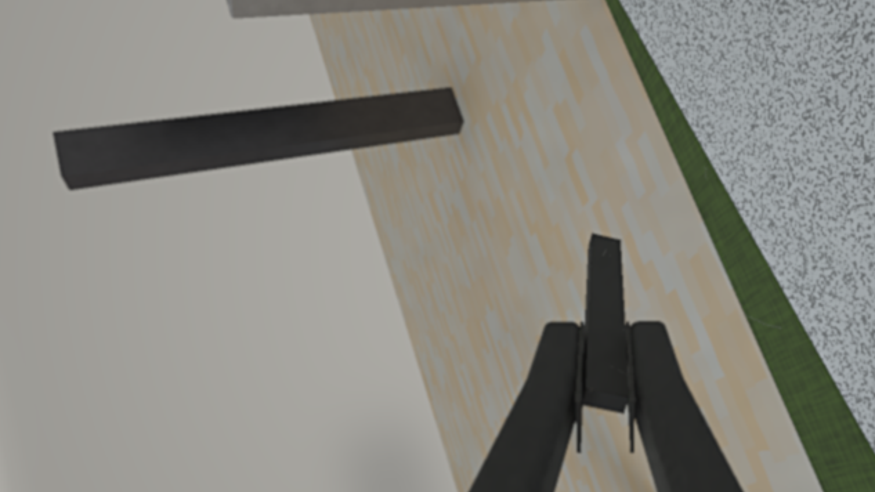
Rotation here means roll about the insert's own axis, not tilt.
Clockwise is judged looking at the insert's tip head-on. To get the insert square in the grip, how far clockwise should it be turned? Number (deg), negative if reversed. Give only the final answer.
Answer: 15

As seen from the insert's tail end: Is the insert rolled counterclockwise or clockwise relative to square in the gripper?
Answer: Clockwise
